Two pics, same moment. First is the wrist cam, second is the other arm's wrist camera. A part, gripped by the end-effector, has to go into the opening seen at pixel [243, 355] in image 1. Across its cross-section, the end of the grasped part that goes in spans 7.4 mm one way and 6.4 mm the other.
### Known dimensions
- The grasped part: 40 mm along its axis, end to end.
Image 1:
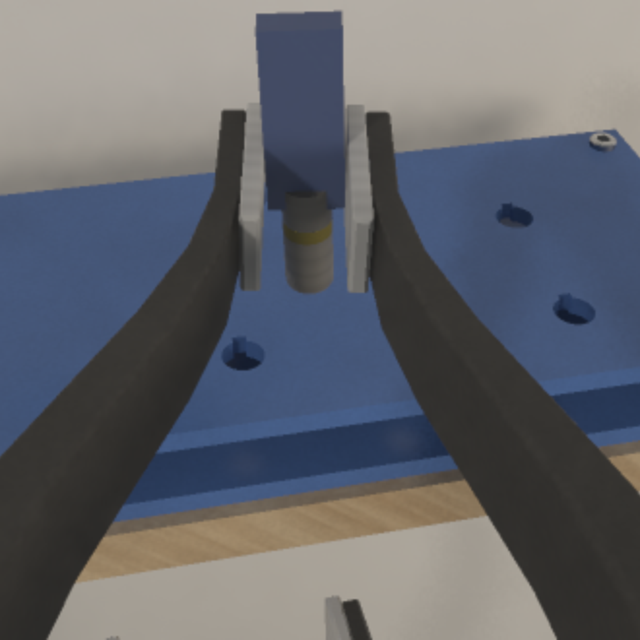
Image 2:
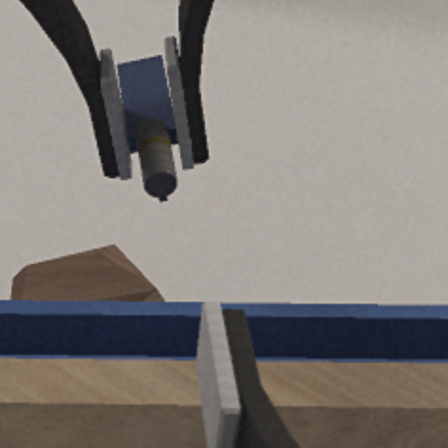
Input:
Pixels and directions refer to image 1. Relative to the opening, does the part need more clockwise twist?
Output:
No.
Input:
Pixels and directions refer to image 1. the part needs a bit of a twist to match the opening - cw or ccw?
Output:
ccw
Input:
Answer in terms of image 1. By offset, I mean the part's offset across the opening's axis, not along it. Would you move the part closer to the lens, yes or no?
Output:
No
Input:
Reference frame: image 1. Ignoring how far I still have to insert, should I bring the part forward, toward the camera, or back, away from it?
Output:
I should bring it back.
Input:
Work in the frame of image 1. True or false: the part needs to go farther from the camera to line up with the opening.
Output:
True
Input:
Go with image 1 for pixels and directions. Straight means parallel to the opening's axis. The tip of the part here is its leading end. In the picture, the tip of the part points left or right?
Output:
right
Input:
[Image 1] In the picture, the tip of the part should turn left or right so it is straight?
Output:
left
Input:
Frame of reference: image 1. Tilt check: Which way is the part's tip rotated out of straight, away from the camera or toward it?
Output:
The tip is rotated 6° away from the camera.
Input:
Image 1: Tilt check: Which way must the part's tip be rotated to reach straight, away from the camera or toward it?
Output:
The tip must be rotated 6° toward the camera.
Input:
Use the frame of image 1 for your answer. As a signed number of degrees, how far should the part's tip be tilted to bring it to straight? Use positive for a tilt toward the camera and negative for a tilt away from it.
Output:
+6°
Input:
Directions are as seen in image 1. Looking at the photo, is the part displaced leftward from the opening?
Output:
No
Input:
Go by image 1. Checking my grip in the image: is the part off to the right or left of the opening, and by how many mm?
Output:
Right, 9.7 mm
